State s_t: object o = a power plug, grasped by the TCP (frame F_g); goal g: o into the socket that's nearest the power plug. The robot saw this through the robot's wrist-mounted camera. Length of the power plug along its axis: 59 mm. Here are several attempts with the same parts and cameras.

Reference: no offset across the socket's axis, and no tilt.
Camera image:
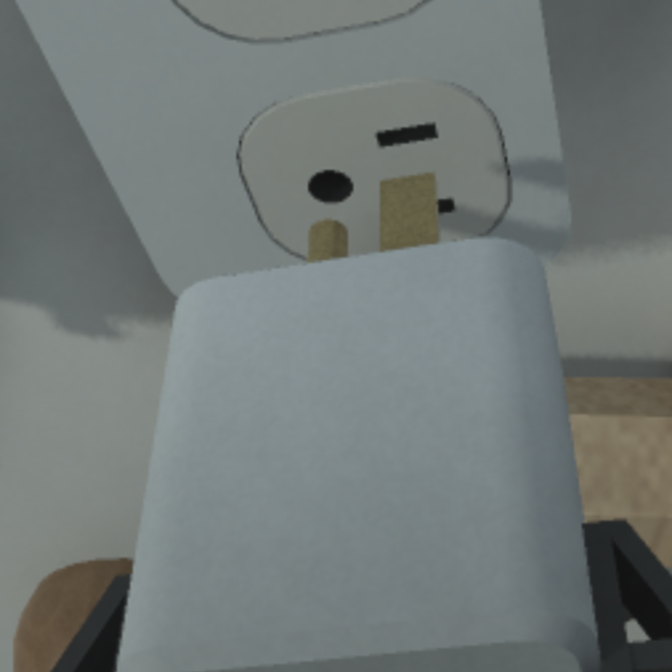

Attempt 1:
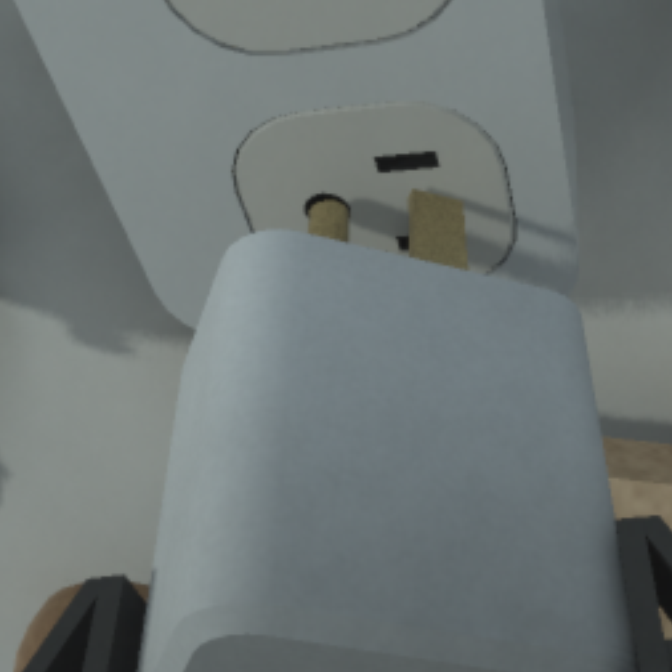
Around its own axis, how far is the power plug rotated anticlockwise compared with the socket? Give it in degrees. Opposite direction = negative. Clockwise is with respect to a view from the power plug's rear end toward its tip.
-31
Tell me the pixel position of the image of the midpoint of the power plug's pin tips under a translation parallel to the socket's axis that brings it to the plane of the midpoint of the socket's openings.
[377, 217]

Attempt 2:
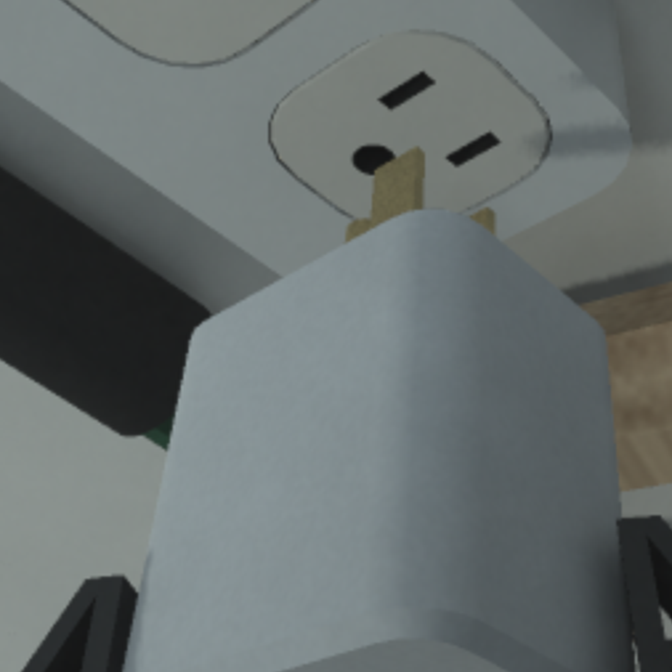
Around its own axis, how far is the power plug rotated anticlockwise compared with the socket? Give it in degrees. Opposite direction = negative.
0
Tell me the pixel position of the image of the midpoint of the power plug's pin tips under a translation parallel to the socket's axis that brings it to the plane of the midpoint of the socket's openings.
[406, 138]

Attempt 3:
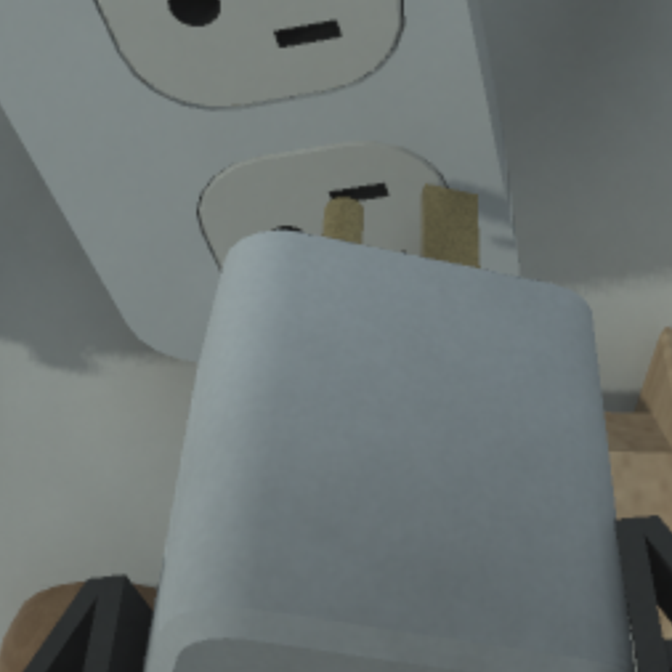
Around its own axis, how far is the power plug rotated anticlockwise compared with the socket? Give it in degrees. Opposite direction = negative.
-27
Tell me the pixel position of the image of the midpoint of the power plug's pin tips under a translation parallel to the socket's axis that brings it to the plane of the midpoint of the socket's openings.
[391, 177]

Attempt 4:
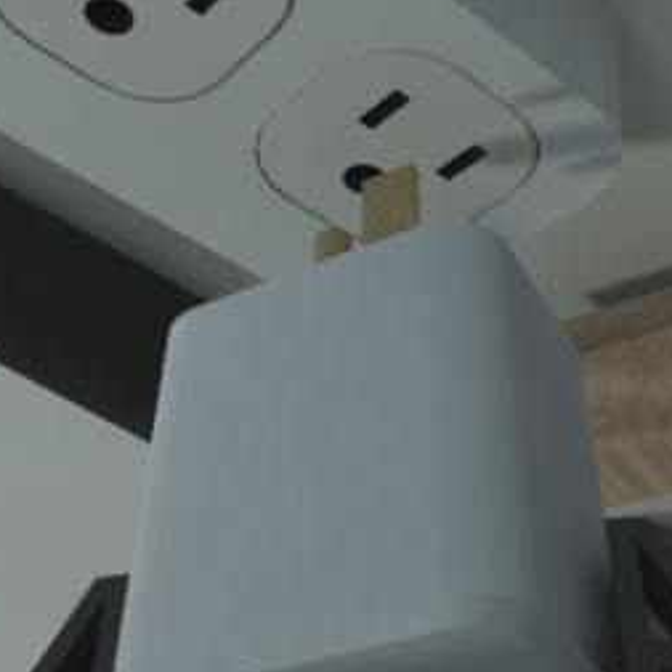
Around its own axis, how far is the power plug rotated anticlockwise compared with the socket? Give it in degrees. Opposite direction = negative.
-21
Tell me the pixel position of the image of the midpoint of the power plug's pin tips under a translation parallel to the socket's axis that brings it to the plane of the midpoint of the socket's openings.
[383, 164]

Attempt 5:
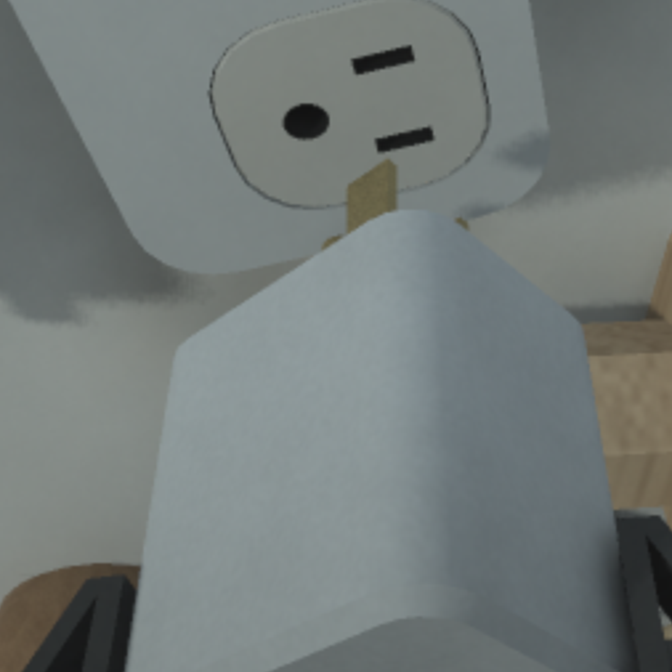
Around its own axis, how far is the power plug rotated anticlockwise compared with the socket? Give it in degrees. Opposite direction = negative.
+30
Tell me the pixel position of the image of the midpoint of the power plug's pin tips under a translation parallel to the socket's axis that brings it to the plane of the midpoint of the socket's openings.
[367, 162]

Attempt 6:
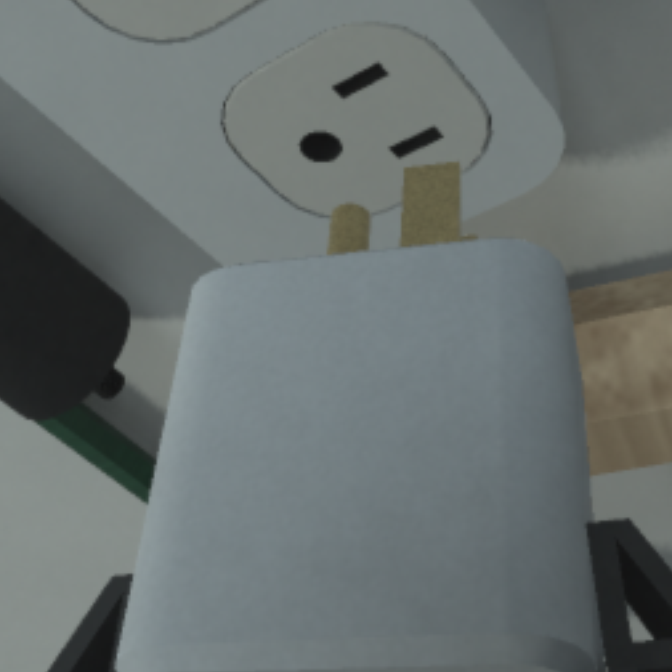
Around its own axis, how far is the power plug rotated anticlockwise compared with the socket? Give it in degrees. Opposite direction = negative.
-22
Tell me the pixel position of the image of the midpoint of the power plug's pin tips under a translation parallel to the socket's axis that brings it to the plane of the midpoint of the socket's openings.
[400, 109]

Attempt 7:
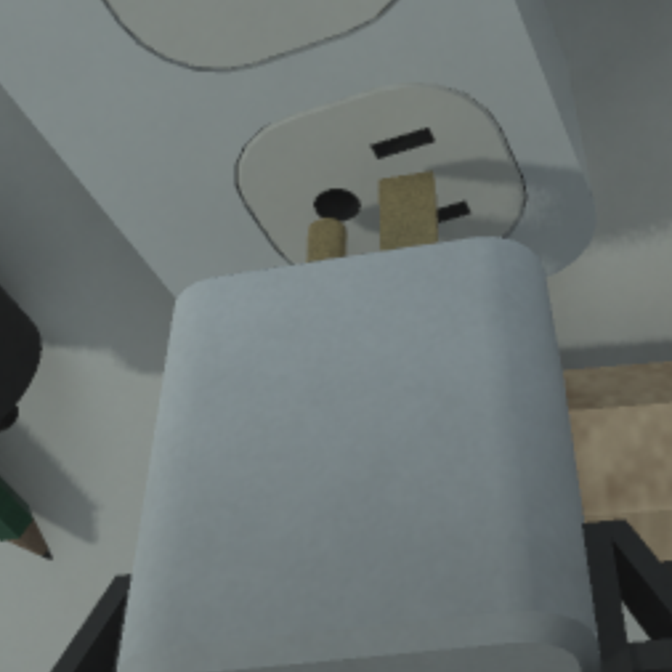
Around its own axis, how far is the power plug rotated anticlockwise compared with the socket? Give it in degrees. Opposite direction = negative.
-10
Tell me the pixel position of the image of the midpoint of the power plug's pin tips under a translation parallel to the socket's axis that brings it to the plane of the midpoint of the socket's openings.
[375, 205]
